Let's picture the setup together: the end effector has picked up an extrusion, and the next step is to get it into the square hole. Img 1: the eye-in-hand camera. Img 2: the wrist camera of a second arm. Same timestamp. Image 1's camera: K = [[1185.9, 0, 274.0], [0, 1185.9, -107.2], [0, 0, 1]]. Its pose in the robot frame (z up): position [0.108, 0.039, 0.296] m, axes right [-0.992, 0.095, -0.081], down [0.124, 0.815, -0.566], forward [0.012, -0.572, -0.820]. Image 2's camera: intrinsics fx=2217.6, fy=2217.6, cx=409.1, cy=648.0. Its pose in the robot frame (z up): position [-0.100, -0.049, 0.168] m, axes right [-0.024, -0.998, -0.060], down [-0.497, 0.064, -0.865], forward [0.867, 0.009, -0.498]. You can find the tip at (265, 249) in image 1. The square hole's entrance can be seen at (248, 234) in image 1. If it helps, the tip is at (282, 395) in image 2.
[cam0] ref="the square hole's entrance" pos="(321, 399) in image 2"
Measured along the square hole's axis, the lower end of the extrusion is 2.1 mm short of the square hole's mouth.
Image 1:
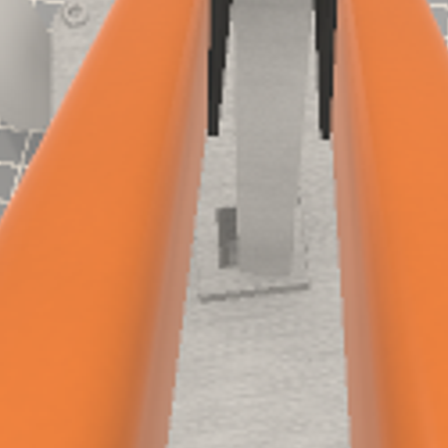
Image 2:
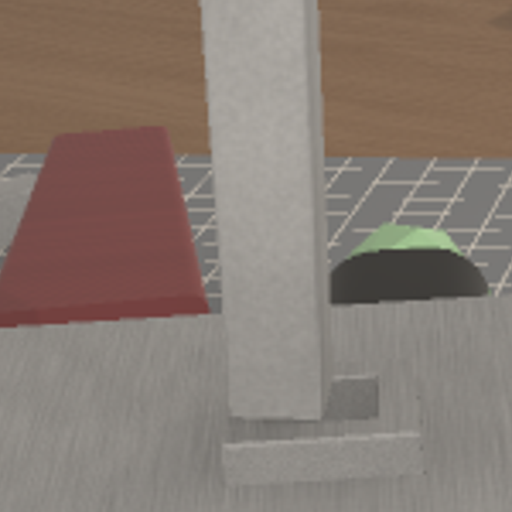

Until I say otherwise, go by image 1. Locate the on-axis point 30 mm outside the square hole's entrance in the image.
(231, 176)
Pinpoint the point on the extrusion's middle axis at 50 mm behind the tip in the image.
(269, 130)
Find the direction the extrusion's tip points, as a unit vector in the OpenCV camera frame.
[-0.02, 0.61, 0.79]
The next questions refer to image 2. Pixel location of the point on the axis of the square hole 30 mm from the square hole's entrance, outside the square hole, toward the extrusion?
(298, 128)
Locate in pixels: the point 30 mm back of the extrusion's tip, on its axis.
(267, 130)
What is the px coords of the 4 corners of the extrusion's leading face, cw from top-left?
(243, 371), (334, 374), (322, 419), (228, 416)
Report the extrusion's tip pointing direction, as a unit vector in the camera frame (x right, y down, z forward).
[0.02, 0.81, 0.58]
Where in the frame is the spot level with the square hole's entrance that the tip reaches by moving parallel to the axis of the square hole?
(283, 412)
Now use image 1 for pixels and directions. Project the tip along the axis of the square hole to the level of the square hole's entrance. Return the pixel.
(266, 252)
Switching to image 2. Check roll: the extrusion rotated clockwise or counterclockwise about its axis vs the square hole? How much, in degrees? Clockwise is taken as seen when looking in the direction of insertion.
clockwise, 7°
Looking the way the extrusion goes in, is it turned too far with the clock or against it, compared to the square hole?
With it
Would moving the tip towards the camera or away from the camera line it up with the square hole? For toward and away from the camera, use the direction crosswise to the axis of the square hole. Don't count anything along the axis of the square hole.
away
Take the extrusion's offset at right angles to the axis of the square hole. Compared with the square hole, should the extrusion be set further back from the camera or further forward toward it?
Further back
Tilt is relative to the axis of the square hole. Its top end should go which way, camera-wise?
Away from the camera.
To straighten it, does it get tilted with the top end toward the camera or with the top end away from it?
Top away
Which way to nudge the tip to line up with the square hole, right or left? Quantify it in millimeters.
right, 4.2 mm
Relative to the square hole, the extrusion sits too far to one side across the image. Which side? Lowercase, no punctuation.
left
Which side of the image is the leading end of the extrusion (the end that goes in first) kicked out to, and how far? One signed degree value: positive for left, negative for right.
2°
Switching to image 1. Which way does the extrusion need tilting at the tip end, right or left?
Right
